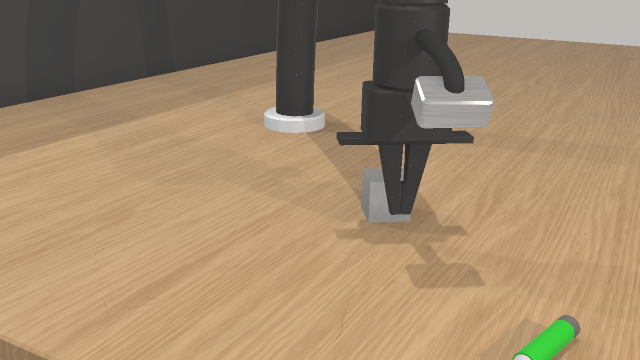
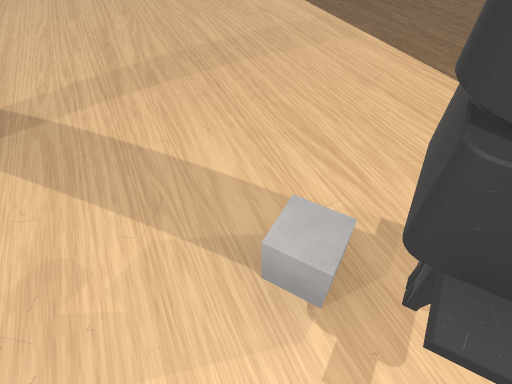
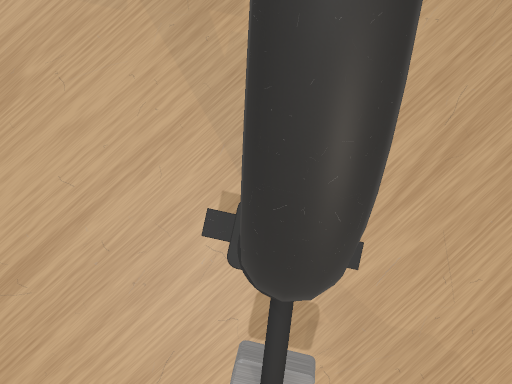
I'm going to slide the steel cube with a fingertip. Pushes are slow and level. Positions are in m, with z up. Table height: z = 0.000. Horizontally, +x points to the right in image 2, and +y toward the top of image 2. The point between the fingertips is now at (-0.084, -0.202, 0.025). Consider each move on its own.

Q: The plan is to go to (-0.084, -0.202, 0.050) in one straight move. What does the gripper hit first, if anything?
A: Nothing

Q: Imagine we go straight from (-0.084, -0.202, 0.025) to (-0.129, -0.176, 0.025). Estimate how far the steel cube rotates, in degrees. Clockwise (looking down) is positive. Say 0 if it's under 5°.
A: 0

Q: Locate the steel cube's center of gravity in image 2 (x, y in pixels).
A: (306, 250)

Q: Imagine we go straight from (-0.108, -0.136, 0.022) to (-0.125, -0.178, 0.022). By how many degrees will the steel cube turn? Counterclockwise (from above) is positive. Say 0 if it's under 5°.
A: -39

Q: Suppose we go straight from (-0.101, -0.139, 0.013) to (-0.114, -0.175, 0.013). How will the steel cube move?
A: It slides, and turns clockwise by about 40° (seen from above).

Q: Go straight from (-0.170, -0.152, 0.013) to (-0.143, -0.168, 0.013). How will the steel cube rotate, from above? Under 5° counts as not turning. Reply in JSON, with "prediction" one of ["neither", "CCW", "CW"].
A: {"prediction": "neither"}

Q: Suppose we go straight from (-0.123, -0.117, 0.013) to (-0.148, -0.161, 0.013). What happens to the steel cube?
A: It slides, and turns counterclockwise by about 45° (seen from above).

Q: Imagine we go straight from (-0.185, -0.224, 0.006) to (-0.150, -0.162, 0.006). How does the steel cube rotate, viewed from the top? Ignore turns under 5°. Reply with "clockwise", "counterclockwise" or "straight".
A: clockwise

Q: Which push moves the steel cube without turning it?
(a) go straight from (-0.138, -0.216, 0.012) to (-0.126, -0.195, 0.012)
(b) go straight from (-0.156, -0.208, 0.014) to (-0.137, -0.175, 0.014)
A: (b)

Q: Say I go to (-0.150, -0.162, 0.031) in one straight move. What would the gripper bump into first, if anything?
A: The steel cube
